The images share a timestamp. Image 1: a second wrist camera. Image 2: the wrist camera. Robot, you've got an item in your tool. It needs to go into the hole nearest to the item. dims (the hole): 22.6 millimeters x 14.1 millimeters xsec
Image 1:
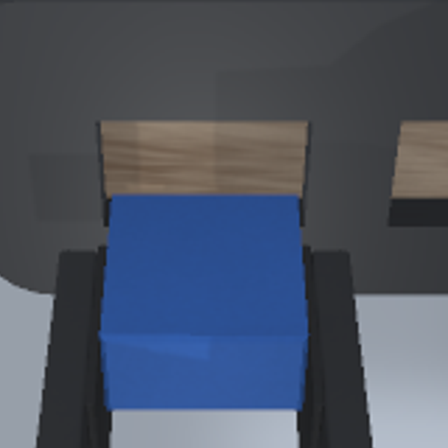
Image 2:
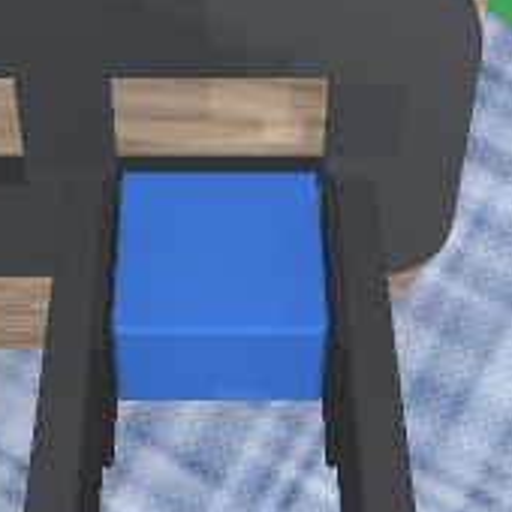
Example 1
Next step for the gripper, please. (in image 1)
It's lined up and straight, so push it straight in.
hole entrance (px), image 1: (204, 176)
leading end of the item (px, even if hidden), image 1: (204, 229)
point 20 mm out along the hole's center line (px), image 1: (204, 302)
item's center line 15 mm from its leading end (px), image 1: (204, 332)
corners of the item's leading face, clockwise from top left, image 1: (116, 194), (292, 195), (288, 262), (121, 262)
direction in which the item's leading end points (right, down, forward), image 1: [0.00, -0.72, 0.69]
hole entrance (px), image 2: (220, 134)
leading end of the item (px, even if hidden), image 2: (219, 207)
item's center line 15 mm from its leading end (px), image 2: (219, 319)
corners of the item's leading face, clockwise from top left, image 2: (128, 173), (310, 173), (306, 240), (132, 240)
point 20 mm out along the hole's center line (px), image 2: (220, 270)
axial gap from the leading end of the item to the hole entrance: 10 mm
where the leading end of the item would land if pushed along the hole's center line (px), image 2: (219, 141)
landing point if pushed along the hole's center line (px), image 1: (204, 168)
